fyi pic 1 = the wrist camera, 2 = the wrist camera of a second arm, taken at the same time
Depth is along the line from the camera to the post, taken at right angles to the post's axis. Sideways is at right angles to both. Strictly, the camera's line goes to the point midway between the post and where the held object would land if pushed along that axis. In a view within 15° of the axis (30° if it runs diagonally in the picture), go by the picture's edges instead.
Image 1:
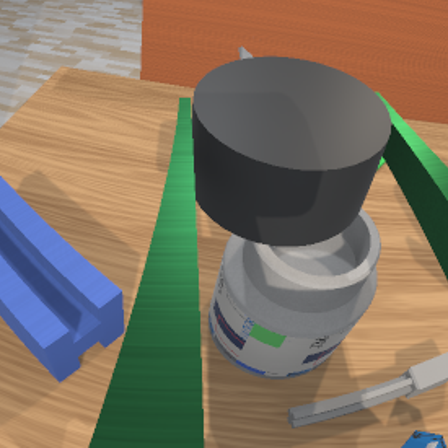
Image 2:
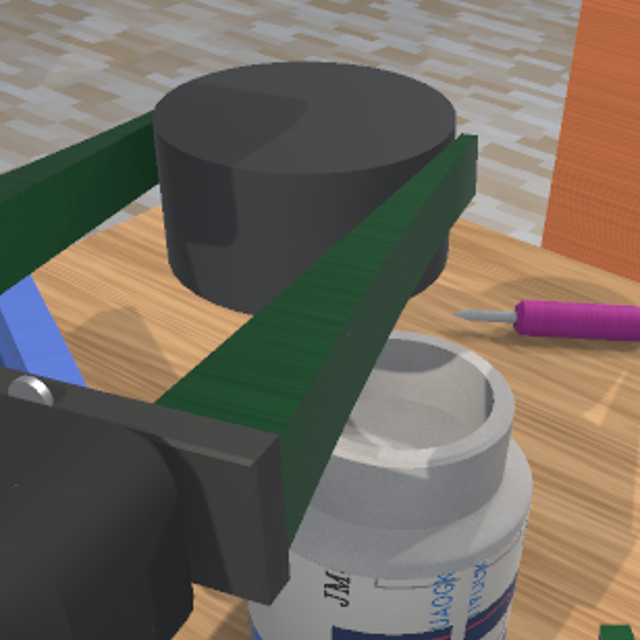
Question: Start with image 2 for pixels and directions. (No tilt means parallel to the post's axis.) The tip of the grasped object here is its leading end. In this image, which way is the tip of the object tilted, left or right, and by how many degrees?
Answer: Right, 2 degrees
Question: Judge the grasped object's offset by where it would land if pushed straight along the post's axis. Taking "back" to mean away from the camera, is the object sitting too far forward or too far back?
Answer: too far back
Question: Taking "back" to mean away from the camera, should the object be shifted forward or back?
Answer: forward
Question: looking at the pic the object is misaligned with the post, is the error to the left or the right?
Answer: to the left
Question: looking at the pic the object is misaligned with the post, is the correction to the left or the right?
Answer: to the right
